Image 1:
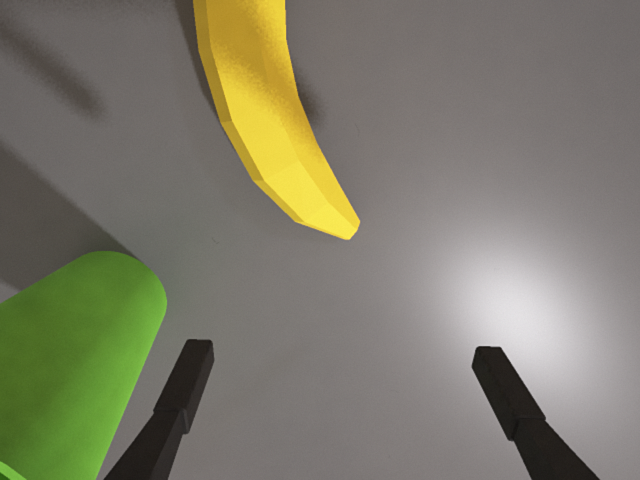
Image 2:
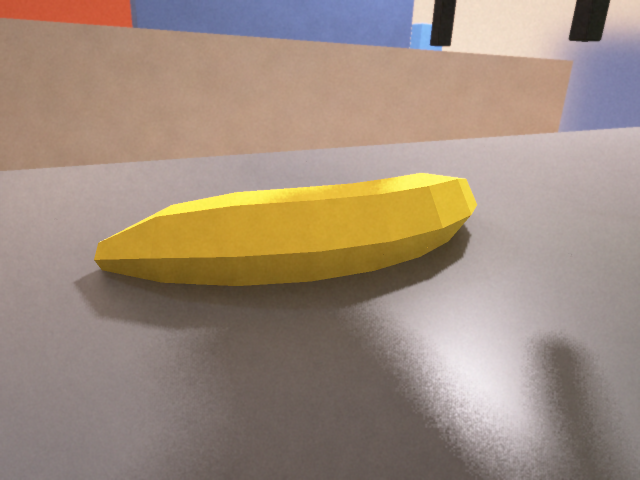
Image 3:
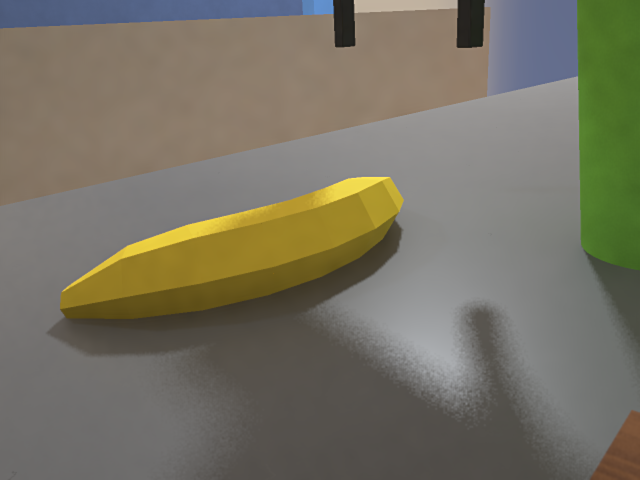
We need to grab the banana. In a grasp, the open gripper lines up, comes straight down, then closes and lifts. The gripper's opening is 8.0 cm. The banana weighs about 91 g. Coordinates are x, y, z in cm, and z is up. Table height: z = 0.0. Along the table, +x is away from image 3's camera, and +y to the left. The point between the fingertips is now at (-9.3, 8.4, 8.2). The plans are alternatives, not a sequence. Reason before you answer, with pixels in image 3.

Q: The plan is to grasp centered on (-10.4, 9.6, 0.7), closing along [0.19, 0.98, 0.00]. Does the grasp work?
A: Open fingertips: (304, 202) and (461, 203)
Their height above the table: 0.7 cm
Way in: clear.
The fingers overlap it by 1.2 cm from their tips.
Width at the pads: 2.1 cm
Once gripped, the pads press on it about 20° from head-on.
Weight: about 91 g
Center of mass: (291, 236), 7.6 cm horizontally from the middle of where it's gripped
The pads can hold that.
Answer: Yes

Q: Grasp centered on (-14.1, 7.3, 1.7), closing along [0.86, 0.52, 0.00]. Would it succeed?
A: Open fingertips: (386, 183) and (509, 221)
Their height above the table: 1.7 cm
Way in: a finger hits the banana at (379, 181).
Answer: No.

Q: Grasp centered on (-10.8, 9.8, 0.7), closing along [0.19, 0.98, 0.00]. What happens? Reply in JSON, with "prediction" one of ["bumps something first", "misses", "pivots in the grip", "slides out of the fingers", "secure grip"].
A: Open fingertips: (300, 204) and (459, 205)
Their height above the table: 0.7 cm
Way in: clear.
The fingers overlap it by 1.4 cm from their tips.
Width at the pads: 2.3 cm
Once gripped, the pads press on it about 20° from head-on.
Weight: about 91 g
Center of mass: (291, 236), 7.2 cm horizontally from the middle of where it's gripped
The pads can hold that.
Answer: {"prediction": "secure grip"}
